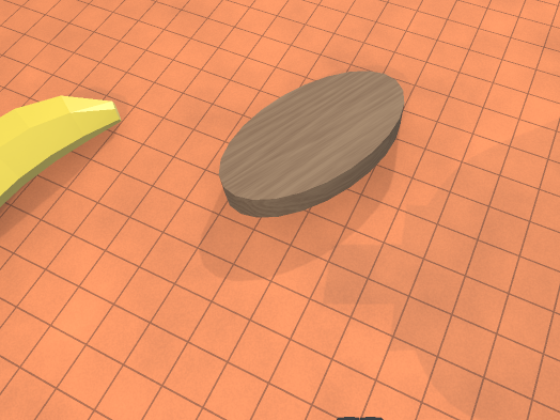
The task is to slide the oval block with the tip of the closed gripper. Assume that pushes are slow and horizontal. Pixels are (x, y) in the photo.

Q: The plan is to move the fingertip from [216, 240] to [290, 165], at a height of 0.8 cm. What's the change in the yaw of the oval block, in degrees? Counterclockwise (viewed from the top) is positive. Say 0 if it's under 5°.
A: 0
